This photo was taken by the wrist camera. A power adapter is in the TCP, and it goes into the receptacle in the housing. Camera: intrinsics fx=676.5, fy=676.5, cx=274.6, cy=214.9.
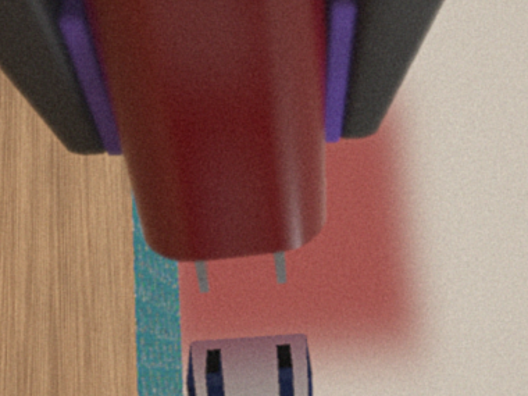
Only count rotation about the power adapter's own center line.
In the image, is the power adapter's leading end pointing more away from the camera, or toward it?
away
